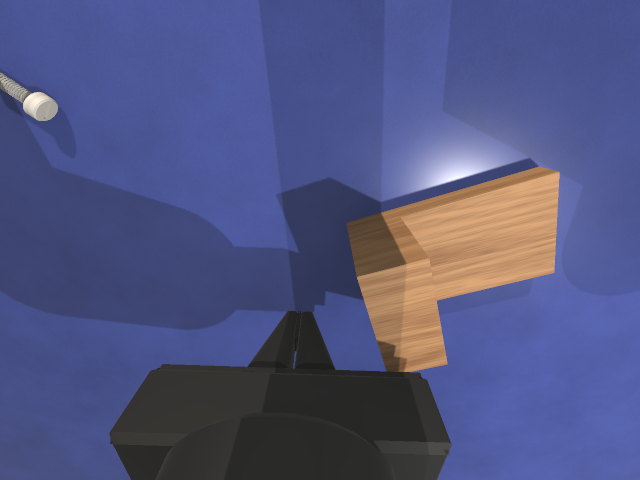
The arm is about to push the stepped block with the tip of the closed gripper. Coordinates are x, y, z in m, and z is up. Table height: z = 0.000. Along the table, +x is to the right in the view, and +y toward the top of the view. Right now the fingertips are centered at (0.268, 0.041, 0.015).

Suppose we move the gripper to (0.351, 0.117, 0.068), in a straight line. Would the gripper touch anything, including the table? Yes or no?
Yes
